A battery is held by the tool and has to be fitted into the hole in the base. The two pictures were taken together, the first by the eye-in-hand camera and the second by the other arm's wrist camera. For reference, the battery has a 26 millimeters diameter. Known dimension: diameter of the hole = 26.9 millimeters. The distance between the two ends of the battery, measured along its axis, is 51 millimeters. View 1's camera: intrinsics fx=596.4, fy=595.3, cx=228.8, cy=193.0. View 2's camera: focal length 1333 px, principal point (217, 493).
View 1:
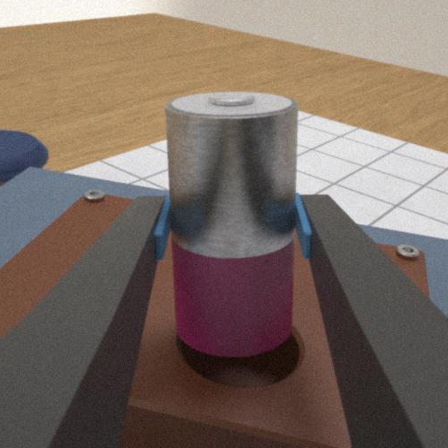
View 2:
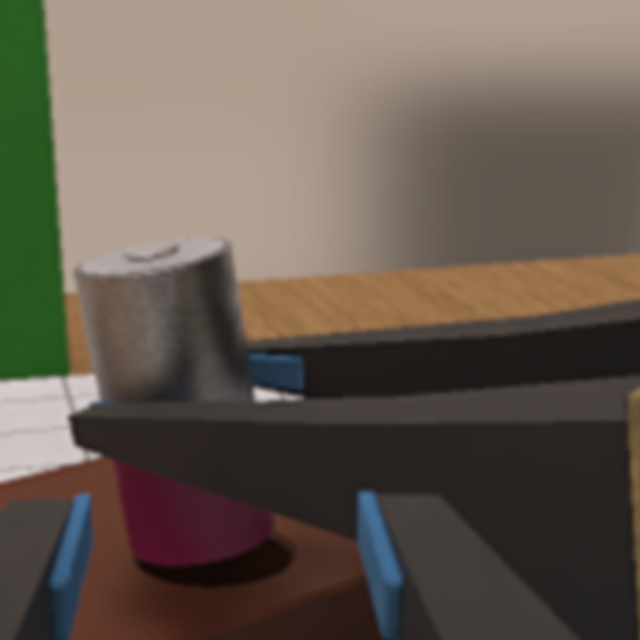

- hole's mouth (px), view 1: (240, 341)
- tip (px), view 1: (233, 324)
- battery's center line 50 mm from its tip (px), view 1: (231, 102)
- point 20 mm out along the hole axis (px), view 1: (248, 265)
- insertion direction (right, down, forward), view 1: [-0.08, 0.90, 0.42]
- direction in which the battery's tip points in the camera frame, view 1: [0.01, 0.94, 0.33]
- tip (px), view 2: (202, 535)
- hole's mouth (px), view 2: (215, 553)
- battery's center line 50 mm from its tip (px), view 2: (151, 255)
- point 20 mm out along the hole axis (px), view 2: (212, 446)
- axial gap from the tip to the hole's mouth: 4 mm
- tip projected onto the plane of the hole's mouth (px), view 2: (203, 554)
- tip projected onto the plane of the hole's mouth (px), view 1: (232, 337)
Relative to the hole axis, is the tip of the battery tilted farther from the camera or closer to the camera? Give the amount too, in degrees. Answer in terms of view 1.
closer, 5 deg
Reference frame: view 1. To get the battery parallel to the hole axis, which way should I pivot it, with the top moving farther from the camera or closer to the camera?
closer
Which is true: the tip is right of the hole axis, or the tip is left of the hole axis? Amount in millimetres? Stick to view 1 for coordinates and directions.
left, 2 mm
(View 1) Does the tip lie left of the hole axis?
yes
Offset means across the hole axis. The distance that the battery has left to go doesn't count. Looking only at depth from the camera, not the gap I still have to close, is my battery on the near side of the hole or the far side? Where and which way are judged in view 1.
It's on the far side.
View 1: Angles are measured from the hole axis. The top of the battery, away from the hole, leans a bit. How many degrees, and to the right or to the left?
5° to the left
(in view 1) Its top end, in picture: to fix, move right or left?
right
